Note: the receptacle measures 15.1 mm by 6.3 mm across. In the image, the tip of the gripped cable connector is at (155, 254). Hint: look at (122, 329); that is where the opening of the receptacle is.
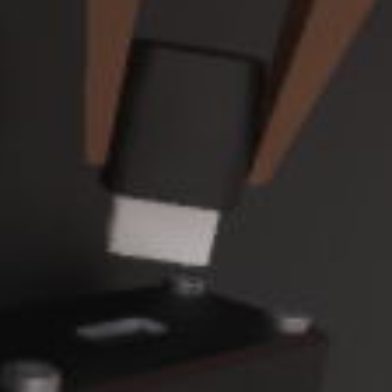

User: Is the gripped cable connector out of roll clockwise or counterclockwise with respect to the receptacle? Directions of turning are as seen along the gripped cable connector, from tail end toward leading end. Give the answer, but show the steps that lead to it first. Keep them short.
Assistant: Across its leading end, its midline runs from (105, 246) to (205, 261)
Matched to the receptacle, that would run from (121, 259) to (187, 249)
So it's rolled about 43° clockwise
So: Clockwise
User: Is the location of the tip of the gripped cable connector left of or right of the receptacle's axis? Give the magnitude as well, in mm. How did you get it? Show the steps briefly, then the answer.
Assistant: Leading end at (155, 254), receptacle at (122, 329)
Gap along the axis ≈ 11.1 mm
Pushed straight in, it lands at (143, 328)
Its miss has a component of 20.5 px right
Scale that way ≈ 6.9 px/mm
Offset = 20.5 / 6.9 = 3.0 mm
So: 3.0 mm right
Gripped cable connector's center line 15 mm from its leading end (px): (177, 148)
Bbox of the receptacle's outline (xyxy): [75, 318, 167, 342]
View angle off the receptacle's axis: 73 degrees
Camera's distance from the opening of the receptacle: 13.9 cm
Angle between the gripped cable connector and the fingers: 24 degrees
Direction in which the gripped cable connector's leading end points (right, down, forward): [-0.15, 0.89, 0.43]
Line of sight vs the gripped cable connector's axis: 74 degrees
